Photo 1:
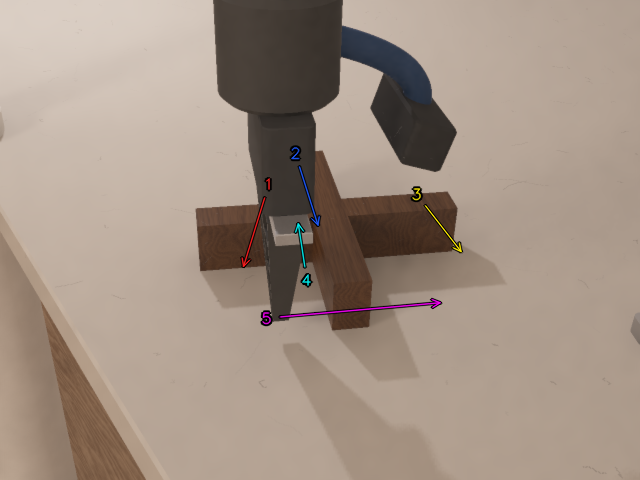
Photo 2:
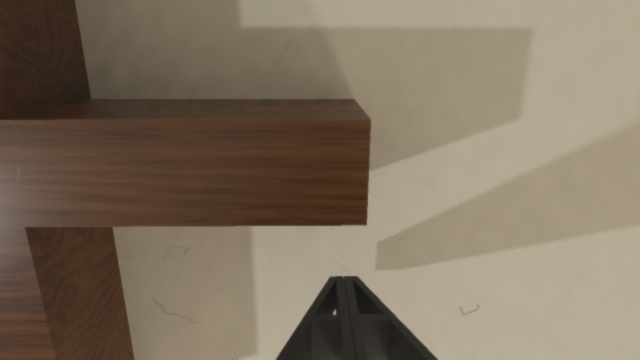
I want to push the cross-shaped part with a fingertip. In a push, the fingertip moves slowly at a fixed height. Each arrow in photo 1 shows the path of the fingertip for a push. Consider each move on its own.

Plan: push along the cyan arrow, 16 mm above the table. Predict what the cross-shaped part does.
It slides, and turns clockwise by about 15° (seen from above).

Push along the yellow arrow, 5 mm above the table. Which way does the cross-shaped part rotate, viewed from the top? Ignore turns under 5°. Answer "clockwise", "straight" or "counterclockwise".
clockwise

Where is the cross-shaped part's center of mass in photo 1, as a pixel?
[326, 230]
